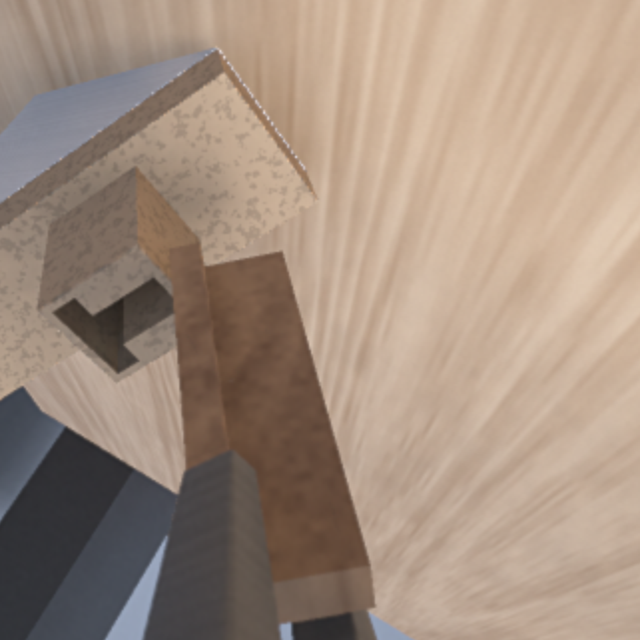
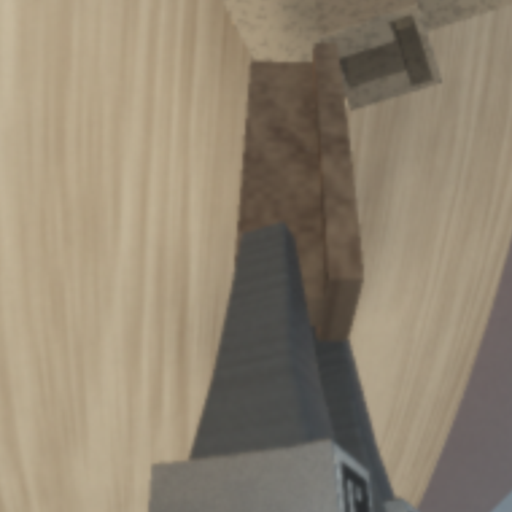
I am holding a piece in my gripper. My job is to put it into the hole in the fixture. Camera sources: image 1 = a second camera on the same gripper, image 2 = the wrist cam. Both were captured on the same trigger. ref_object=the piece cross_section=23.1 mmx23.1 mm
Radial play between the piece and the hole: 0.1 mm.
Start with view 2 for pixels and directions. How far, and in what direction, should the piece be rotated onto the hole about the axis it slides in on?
24.0 degrees counterclockwise

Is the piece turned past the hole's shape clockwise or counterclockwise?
clockwise

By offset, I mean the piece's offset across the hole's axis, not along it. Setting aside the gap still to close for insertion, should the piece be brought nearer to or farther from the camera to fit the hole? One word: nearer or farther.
nearer

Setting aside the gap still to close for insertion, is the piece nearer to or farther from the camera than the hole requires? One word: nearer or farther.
farther

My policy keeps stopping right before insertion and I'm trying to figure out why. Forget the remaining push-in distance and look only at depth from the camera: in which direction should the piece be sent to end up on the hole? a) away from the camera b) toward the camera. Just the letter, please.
b

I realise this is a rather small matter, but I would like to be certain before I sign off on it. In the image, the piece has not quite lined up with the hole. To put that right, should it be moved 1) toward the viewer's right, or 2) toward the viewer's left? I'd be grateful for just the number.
1

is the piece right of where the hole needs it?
no
